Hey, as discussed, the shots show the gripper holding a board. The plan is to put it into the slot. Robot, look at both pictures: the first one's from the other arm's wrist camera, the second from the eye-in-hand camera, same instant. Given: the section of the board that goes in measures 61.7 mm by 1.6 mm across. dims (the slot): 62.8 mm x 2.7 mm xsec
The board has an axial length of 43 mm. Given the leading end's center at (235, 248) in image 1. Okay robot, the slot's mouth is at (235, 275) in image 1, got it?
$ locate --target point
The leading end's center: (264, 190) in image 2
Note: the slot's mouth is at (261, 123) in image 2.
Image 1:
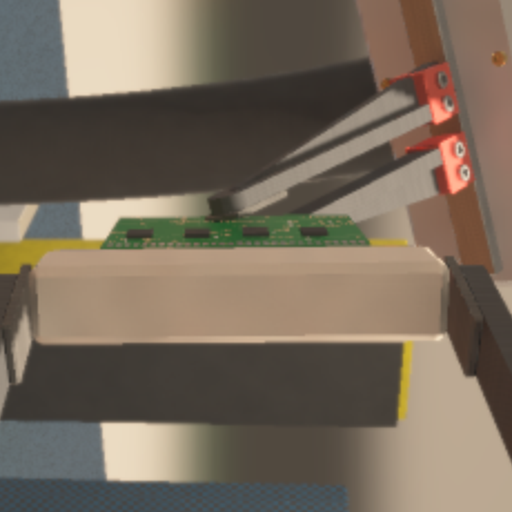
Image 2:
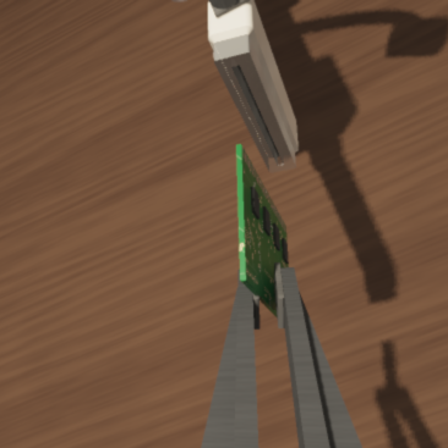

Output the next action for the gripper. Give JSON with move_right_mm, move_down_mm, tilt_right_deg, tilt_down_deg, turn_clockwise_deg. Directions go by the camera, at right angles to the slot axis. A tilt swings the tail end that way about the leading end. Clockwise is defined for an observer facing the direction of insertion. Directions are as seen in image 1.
{"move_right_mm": -0.3, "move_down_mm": 0.0, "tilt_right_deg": 0, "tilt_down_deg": 0, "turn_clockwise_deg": 0}
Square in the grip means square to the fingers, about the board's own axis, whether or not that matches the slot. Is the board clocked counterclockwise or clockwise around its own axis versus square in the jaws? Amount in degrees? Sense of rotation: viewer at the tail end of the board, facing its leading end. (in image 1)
counterclockwise, 15°
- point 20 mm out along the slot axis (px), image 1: (234, 255)
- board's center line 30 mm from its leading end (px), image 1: (233, 226)
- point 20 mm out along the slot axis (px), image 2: (264, 171)
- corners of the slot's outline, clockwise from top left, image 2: (231, 67), (239, 65), (283, 164), (277, 166)
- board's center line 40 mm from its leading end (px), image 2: (270, 300)
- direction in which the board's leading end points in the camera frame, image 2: [-0.03, -0.95, 0.30]
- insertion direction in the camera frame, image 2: [-0.03, -0.95, 0.30]
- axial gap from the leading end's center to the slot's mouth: 28 mm
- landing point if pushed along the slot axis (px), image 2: (261, 122)
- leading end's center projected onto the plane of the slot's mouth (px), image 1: (236, 275)
